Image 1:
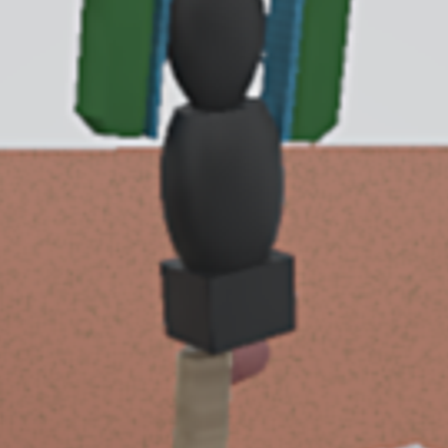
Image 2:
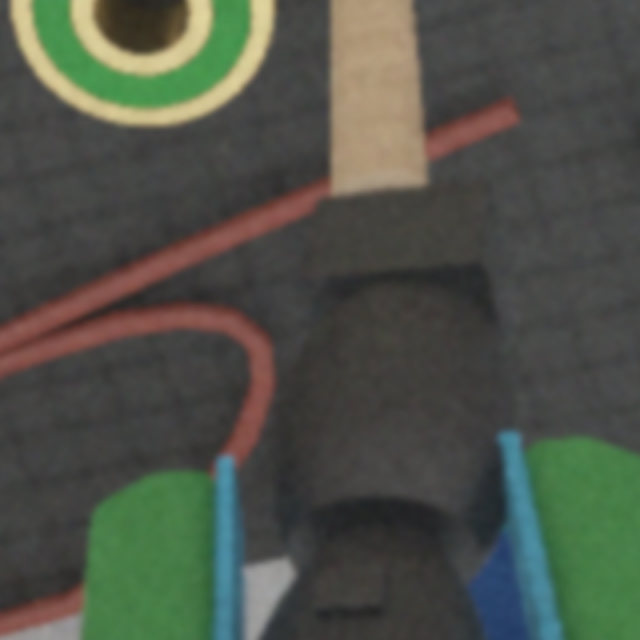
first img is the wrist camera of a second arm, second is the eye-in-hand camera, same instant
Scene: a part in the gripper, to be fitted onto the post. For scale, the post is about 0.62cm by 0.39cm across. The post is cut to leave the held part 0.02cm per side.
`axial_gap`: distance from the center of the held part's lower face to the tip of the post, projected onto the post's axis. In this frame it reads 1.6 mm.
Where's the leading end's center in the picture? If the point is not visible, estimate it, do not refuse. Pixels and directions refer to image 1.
[230, 334]
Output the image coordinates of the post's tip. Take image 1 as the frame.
[204, 347]
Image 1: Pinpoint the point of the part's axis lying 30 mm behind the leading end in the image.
[214, 42]
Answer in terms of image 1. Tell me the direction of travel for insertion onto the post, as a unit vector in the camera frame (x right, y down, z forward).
[-0.04, 0.96, 0.27]
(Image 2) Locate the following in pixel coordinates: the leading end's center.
[416, 244]
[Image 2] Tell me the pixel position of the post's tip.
[380, 205]
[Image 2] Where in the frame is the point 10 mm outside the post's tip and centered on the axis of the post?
[384, 311]
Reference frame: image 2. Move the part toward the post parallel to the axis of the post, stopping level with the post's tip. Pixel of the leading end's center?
[415, 228]
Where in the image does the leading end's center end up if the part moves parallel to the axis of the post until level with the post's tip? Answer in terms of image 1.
[230, 349]
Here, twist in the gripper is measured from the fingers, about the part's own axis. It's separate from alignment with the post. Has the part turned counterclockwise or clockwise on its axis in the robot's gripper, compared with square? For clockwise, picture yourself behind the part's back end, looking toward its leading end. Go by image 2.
Counterclockwise
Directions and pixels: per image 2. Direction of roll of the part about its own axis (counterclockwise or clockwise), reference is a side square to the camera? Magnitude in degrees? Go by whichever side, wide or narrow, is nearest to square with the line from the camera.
Counterclockwise, 18°
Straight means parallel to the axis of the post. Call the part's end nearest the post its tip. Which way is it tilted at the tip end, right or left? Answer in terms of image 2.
right
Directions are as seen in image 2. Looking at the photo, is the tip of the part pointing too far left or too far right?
It's pointing too far right.
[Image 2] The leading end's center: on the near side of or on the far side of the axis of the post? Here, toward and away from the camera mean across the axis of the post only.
Far side
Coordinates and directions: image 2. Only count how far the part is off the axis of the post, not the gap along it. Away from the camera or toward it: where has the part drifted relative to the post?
Away from it
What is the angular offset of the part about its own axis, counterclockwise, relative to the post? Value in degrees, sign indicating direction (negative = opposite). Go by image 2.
2
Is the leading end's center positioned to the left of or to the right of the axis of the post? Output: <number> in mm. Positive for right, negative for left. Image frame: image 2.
2.1
